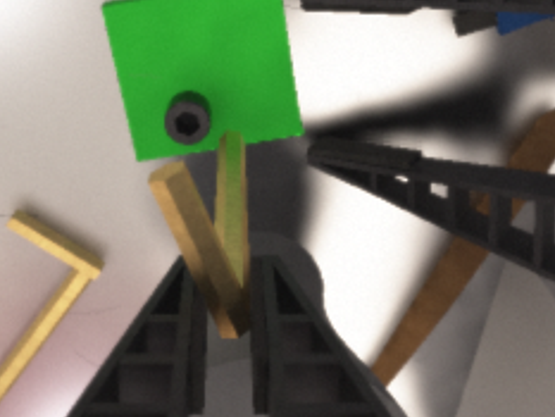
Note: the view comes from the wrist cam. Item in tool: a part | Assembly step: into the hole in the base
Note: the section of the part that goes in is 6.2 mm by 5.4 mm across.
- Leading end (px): [231, 140]
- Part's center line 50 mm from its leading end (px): [231, 243]
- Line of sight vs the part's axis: 21 deg
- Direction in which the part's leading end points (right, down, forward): [0.01, -0.31, 0.95]
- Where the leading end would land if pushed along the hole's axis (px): [231, 138]
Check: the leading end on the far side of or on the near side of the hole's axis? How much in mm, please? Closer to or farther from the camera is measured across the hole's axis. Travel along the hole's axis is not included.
Far side, 3.0 mm
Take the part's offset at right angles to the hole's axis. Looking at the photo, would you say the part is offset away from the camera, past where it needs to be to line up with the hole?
Yes
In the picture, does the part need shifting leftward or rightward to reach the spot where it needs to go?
It needs shifting leftward.
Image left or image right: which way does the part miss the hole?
Image right
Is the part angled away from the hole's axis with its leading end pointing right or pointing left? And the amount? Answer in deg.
0 deg
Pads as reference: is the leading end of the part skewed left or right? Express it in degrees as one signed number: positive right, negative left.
0
